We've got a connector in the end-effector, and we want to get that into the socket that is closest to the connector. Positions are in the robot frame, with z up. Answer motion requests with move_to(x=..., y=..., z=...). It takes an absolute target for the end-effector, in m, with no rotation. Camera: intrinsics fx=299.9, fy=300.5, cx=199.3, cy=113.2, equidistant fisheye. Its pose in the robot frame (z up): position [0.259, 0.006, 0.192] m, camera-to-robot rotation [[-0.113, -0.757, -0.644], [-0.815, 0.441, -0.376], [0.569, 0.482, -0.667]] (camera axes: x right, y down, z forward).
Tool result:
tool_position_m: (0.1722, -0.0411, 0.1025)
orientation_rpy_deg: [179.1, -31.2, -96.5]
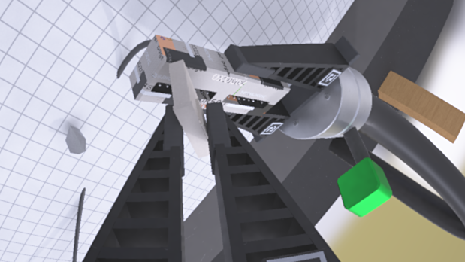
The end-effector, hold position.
move_to(x=0.1722, y=-0.0411, z=0.1025)

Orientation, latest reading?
[179.1, -31.2, -96.5]
